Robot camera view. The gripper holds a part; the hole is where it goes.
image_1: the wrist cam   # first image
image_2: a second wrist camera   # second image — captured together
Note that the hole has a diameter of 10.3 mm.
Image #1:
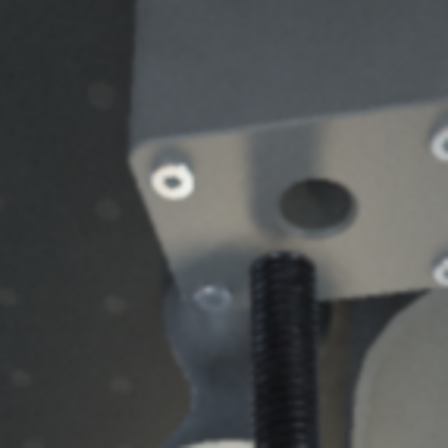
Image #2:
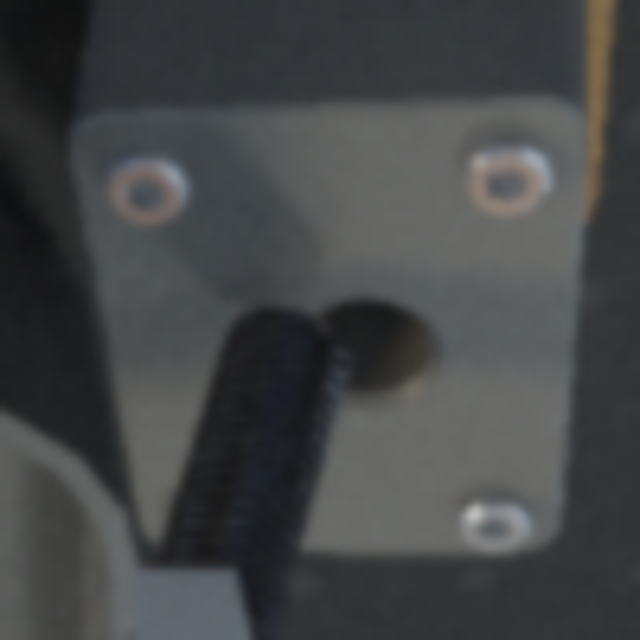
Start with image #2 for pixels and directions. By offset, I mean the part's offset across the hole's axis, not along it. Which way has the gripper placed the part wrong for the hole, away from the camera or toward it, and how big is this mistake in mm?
Toward the camera, 5.0 mm.

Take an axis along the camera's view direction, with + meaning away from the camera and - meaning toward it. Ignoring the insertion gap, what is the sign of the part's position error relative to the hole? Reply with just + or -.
-

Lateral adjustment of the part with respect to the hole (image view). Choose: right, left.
Right

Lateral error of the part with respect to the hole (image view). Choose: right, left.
Left

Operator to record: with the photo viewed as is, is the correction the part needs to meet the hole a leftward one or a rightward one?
Rightward

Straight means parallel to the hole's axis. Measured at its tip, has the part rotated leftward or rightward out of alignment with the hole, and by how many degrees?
Rightward, 8°
